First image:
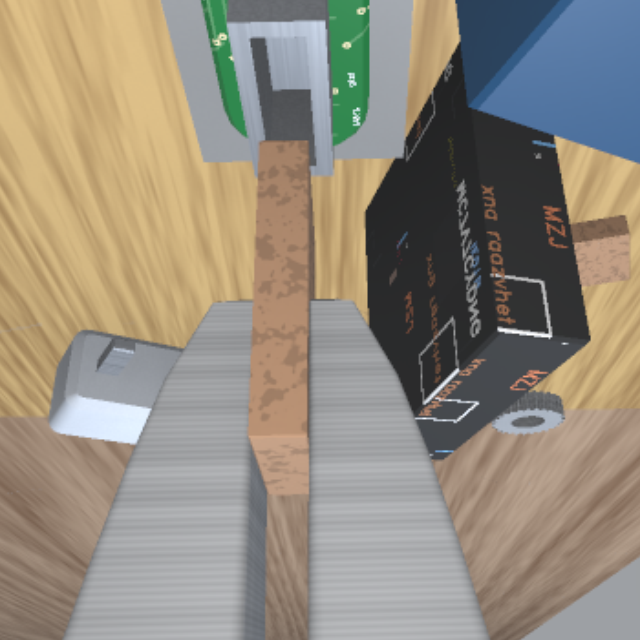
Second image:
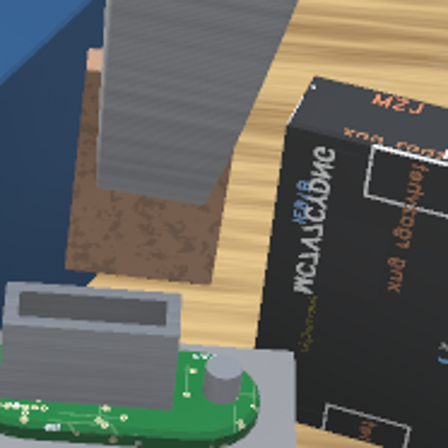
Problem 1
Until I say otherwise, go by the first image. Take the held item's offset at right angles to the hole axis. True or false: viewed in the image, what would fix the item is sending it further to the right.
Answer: False
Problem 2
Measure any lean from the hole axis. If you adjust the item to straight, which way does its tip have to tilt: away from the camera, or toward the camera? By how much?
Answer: Away from the camera, 2 degrees
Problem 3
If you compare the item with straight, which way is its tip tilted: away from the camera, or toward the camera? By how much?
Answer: Toward the camera, 2 degrees
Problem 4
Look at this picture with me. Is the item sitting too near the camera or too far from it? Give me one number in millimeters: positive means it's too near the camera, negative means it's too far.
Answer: -7 mm
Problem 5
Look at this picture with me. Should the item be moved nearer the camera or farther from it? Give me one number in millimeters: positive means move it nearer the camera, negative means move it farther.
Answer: +7 mm
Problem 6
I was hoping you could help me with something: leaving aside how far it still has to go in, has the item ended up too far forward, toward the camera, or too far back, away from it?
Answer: back
